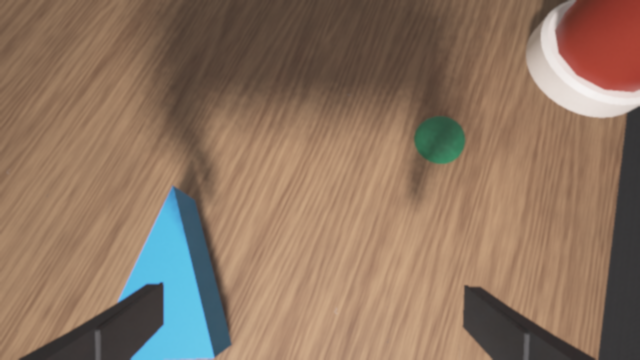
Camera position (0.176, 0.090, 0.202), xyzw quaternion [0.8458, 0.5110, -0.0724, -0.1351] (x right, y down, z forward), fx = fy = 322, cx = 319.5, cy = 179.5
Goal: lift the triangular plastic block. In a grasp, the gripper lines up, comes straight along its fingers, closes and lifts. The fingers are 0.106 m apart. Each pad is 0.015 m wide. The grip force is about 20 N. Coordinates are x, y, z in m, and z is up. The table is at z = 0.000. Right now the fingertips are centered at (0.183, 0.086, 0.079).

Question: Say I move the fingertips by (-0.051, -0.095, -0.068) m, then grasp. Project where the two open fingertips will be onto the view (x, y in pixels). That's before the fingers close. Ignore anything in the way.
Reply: (22, 294) and (216, 296)

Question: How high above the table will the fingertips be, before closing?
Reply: 0.011 m

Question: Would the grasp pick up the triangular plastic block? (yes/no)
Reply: no
